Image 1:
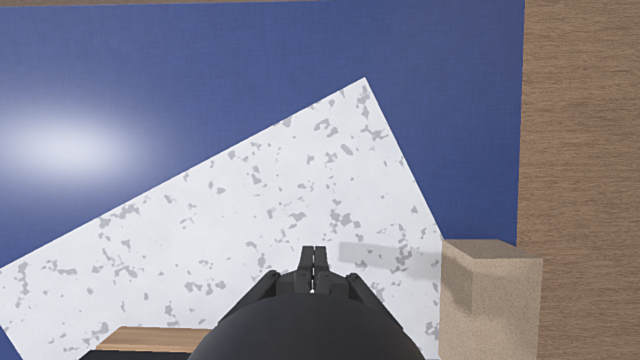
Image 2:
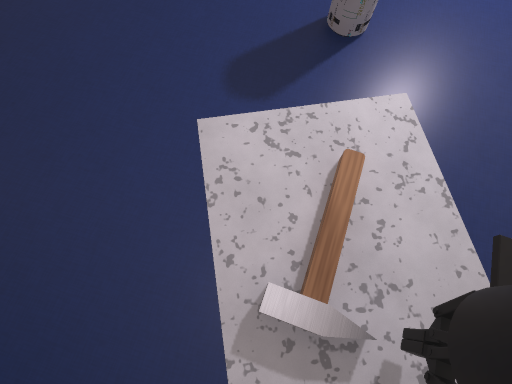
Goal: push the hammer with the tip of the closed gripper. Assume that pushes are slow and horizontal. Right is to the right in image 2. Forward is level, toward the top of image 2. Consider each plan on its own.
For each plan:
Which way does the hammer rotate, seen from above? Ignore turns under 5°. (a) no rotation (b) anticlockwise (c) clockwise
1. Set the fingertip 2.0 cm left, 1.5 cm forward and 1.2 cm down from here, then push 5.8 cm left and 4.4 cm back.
c
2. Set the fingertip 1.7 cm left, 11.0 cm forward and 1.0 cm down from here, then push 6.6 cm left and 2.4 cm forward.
b
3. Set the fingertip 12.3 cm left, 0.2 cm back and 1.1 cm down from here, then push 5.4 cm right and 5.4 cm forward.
c
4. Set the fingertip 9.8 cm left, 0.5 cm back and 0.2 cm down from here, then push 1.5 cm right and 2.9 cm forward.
a
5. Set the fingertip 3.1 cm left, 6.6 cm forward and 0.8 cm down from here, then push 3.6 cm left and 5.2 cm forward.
b
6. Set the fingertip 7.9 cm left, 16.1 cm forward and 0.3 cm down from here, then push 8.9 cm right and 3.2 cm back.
c
